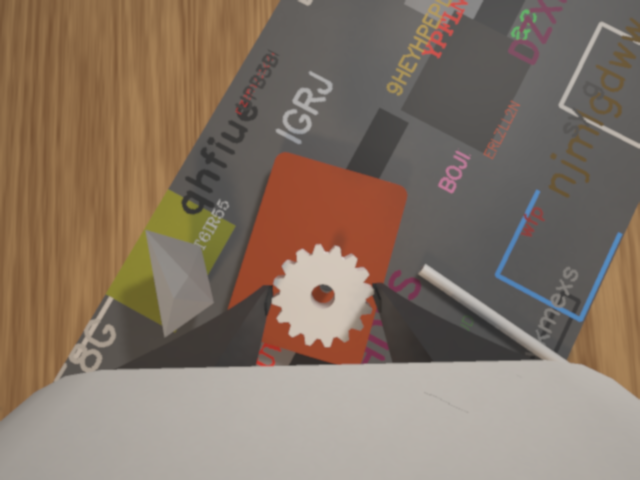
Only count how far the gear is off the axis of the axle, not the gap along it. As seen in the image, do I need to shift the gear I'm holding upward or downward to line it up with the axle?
upward
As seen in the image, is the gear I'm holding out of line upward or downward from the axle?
downward
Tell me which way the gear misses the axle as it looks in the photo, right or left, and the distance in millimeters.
Left, 3 millimeters
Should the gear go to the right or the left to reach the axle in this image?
The right
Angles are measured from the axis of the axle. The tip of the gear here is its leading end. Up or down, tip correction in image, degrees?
Down 8°
